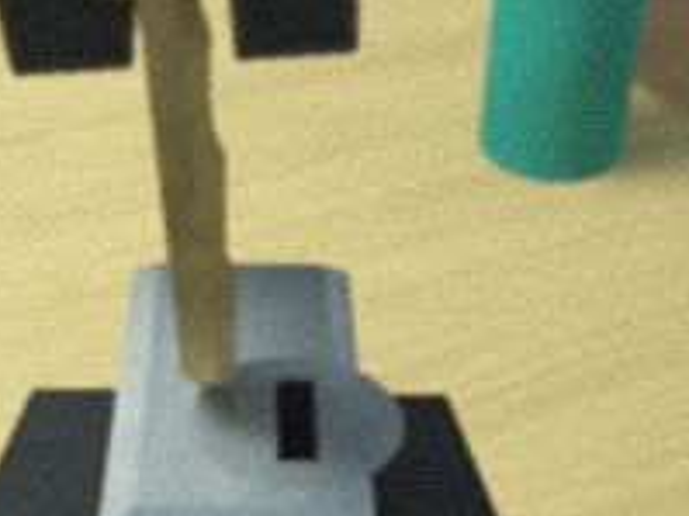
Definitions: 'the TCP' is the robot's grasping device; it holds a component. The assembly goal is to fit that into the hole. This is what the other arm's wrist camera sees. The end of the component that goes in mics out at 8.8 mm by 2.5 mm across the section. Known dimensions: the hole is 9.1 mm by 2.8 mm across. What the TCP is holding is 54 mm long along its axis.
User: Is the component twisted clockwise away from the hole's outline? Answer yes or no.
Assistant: Yes

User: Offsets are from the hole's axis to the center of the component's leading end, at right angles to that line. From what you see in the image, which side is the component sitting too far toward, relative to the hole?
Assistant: The left

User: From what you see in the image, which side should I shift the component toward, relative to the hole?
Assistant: The right

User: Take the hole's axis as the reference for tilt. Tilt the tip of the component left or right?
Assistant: Left

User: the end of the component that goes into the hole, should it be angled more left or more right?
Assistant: left

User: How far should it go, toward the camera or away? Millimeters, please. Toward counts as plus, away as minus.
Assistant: +4.2 mm

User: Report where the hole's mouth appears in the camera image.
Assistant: [296, 419]

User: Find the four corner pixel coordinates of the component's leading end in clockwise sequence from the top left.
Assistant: [202, 363], [237, 364], [230, 386], [195, 385]

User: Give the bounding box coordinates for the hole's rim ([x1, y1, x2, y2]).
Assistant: [275, 378, 319, 462]

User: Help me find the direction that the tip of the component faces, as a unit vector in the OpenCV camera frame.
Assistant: [0.08, 0.89, 0.46]

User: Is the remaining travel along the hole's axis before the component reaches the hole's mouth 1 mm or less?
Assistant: yes

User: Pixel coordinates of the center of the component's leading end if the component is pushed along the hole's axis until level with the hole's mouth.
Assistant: [216, 380]

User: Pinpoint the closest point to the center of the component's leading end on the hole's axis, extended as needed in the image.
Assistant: [296, 413]

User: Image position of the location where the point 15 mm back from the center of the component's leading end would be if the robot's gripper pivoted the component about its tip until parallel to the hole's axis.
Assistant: [217, 193]

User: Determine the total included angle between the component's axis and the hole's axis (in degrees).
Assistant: 5
